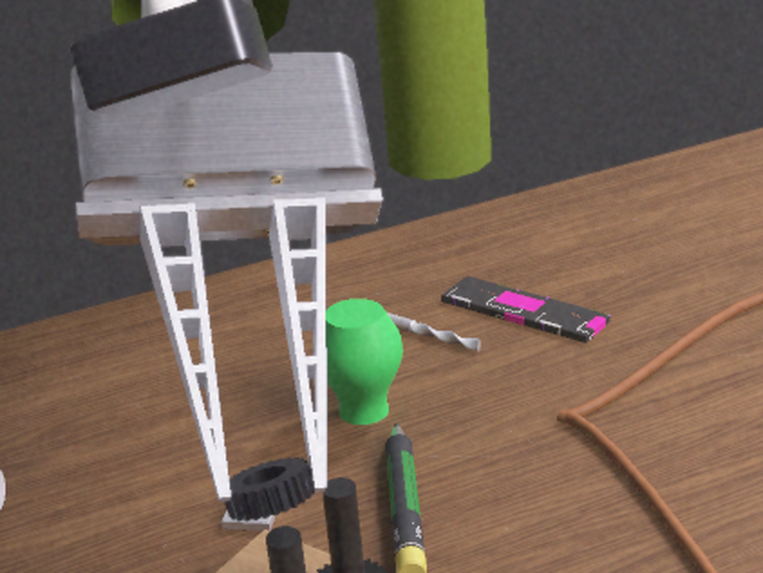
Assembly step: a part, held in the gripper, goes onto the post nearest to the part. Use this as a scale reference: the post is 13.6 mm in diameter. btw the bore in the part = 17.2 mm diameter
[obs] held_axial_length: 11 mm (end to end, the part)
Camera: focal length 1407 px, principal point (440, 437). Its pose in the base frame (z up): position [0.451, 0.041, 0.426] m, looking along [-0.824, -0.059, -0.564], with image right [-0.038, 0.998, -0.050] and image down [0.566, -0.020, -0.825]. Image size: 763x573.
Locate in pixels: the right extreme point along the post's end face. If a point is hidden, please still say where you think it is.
(301, 534)
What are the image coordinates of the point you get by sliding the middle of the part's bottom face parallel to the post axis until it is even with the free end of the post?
(277, 533)
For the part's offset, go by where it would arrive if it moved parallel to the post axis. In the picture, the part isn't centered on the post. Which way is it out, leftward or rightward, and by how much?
Leftward, 2.0 mm
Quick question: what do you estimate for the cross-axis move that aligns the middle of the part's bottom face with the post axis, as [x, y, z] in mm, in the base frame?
[2.5, 2.6, 0.0]
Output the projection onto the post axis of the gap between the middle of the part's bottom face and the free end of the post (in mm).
15.0
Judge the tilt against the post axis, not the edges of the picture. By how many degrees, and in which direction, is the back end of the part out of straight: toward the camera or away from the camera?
18.1°, away from the camera
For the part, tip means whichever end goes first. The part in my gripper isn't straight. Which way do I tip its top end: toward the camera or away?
Toward the camera.
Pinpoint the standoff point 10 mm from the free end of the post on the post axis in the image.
(280, 516)
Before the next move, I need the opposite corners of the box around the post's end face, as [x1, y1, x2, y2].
[265, 526, 301, 548]
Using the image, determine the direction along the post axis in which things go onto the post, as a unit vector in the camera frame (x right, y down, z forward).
[0.05, 0.82, 0.56]
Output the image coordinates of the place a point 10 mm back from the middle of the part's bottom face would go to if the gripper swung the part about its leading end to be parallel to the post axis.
(269, 480)
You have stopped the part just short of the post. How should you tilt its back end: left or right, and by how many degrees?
Right, 9.3°
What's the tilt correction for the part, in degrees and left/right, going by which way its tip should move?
9.3° left
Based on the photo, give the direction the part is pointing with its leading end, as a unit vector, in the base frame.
[0.26, 0.23, -0.94]
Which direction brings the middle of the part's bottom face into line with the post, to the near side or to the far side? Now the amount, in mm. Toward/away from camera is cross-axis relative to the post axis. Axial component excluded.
3.0 mm to the near side
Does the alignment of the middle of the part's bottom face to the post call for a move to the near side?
Yes
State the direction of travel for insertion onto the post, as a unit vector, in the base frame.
[0.00, 0.00, -1.00]
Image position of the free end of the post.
(283, 537)
